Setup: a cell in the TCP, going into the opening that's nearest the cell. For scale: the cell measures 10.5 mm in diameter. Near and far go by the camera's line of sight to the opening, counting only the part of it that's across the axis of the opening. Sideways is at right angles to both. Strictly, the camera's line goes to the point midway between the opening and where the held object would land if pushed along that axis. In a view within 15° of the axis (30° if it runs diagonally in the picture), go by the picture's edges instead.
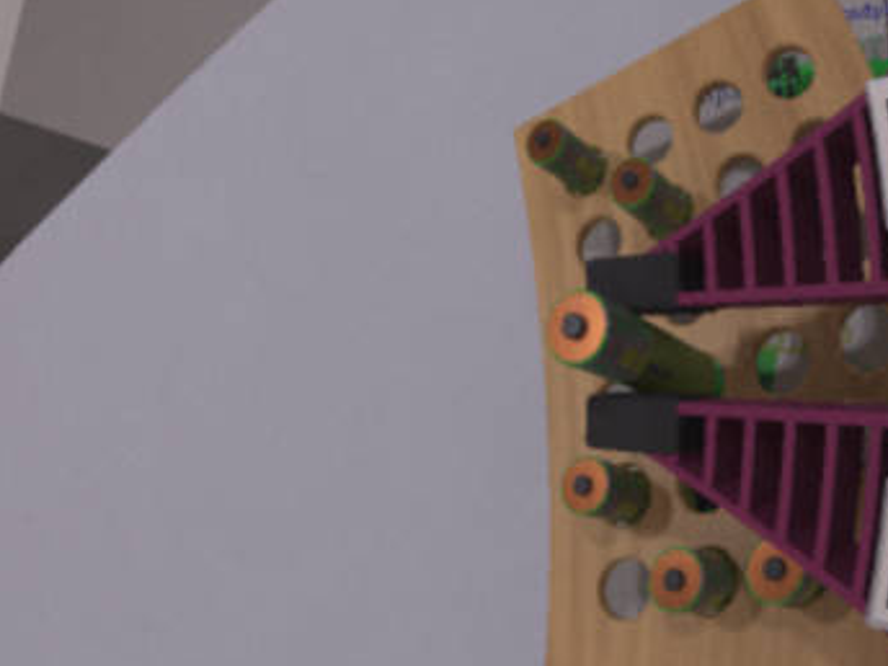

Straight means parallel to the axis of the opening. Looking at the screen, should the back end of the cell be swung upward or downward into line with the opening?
upward
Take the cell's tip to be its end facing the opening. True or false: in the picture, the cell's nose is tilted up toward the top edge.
True
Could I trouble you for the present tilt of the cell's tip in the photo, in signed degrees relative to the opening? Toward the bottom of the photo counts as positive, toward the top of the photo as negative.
-2°
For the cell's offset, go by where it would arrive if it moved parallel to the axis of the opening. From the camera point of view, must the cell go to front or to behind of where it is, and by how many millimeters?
To behind, 1.8 mm
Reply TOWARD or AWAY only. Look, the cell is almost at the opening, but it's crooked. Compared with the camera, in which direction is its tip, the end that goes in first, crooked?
AWAY
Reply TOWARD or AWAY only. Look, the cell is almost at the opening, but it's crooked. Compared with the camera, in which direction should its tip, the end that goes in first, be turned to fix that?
TOWARD
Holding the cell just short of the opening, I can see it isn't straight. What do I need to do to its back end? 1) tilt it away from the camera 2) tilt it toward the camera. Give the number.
1
